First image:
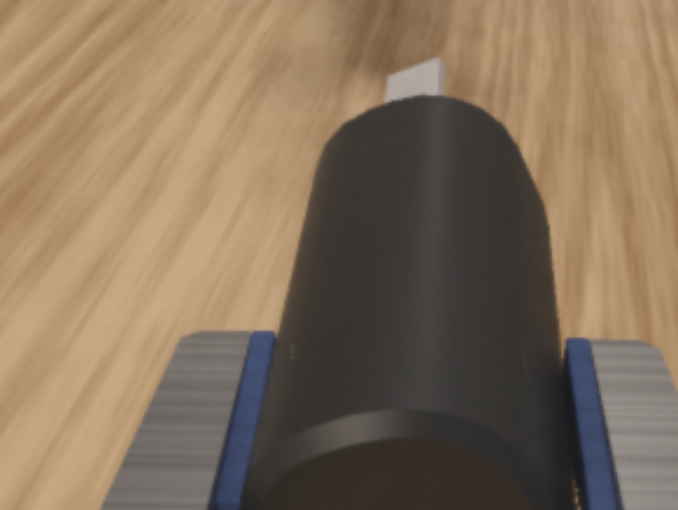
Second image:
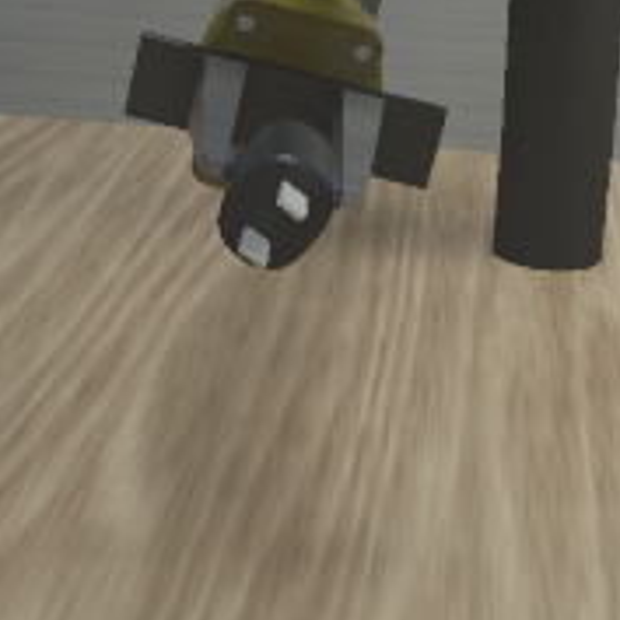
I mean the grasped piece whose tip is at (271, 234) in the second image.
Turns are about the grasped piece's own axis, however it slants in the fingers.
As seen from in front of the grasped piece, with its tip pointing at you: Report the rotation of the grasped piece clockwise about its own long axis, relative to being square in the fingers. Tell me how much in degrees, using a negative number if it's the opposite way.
25
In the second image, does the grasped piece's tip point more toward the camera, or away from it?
Toward
